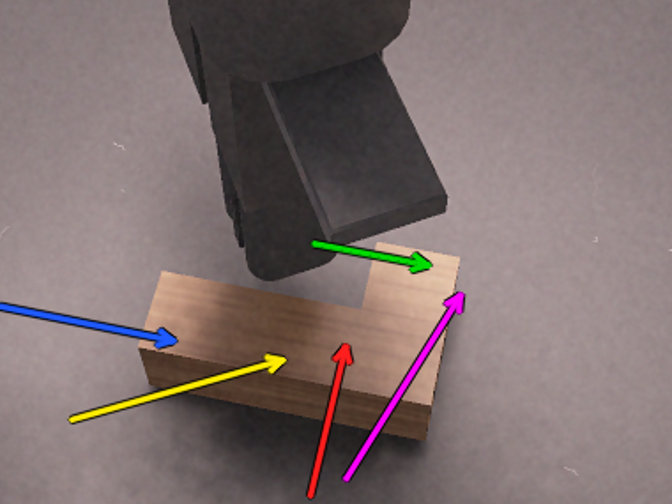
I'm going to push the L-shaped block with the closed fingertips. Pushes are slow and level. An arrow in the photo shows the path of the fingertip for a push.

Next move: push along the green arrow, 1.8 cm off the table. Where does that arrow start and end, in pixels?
From (314, 243) to (427, 265)

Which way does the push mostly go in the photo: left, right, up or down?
right

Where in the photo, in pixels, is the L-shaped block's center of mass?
(319, 345)

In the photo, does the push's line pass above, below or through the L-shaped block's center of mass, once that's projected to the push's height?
Above it

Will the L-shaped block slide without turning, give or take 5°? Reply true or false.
false
